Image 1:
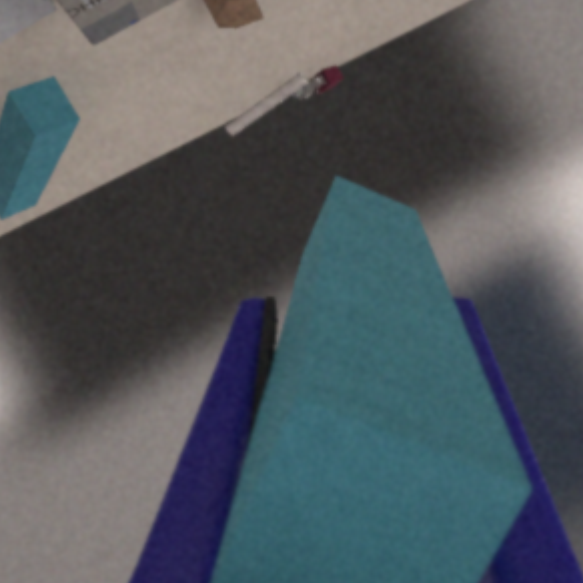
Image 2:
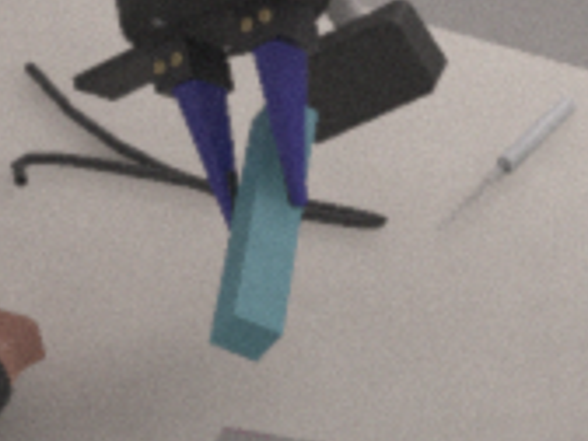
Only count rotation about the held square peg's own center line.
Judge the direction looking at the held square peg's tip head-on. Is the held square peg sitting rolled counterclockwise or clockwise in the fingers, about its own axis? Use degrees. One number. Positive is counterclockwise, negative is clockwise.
+24

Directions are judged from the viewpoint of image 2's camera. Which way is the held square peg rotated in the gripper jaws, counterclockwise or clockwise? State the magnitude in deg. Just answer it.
Counterclockwise, 24°
